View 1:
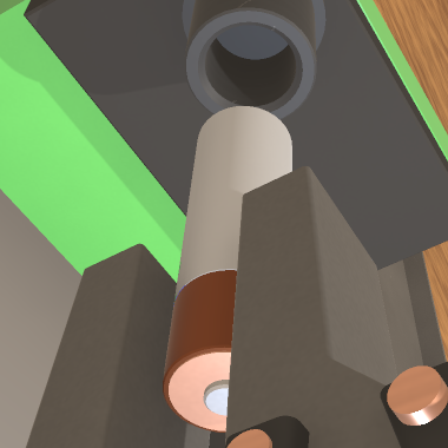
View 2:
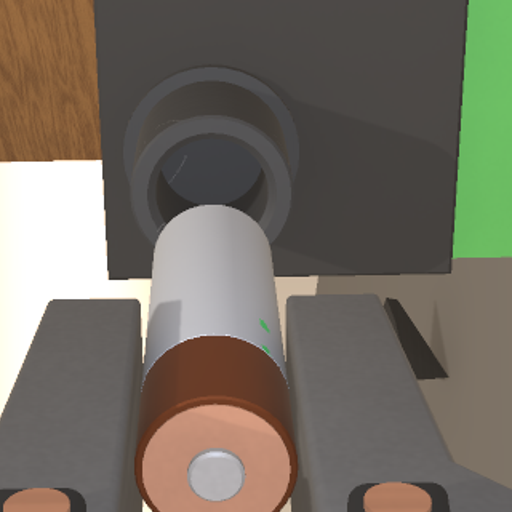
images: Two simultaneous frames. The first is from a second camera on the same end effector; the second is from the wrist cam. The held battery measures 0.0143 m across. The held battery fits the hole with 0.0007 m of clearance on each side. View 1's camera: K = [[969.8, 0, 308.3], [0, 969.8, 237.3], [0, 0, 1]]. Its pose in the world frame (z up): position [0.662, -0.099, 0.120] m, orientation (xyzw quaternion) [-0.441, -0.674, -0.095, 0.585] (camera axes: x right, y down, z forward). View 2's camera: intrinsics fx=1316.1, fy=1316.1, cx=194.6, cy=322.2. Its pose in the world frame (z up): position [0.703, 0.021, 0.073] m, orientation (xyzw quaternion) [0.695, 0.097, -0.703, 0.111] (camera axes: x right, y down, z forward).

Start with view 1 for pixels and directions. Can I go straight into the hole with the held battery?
Yes. It's lined up and straight, so push it straight in.
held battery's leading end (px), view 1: (244, 145)
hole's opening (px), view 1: (250, 70)
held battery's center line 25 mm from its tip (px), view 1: (237, 250)
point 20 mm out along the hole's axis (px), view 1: (245, 133)
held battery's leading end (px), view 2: (212, 259)
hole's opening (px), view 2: (212, 195)
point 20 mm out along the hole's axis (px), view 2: (213, 248)
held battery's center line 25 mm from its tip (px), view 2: (214, 347)
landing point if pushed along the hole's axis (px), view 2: (211, 196)
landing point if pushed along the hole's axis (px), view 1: (250, 69)
